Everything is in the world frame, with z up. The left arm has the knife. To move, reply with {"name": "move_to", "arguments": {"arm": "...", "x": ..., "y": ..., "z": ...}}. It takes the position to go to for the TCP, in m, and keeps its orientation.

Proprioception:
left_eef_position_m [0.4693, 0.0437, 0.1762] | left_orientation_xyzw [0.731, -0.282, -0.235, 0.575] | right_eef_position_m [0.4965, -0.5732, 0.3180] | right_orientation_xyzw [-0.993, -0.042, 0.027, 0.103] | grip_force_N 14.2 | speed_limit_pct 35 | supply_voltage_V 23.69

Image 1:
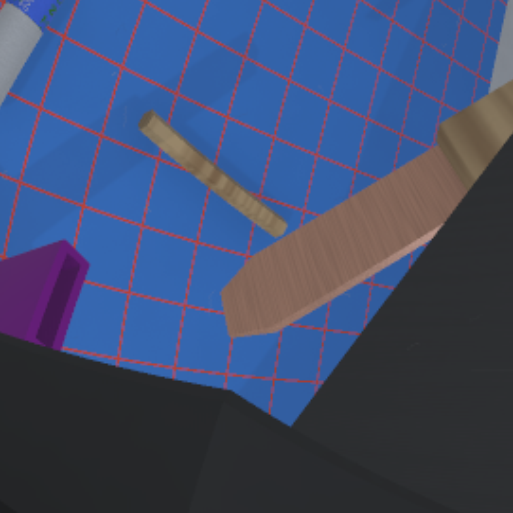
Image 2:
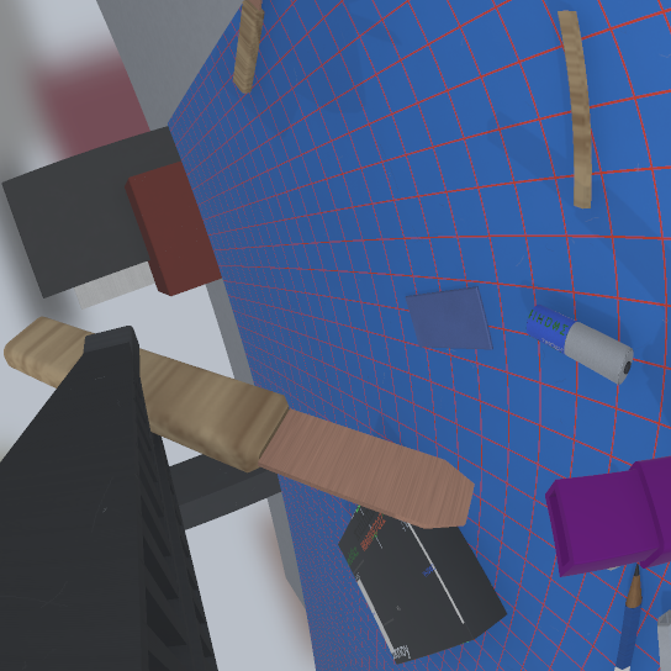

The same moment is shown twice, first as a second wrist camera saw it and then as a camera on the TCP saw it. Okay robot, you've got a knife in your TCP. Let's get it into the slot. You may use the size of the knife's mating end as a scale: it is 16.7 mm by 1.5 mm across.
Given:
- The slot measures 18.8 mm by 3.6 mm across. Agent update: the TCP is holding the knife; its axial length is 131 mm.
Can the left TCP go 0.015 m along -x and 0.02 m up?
{"name": "move_to", "arguments": {"arm": "left", "x": 0.4543, "y": 0.0437, "z": 0.1962}}
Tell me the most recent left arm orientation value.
[0.731, -0.282, -0.235, 0.575]
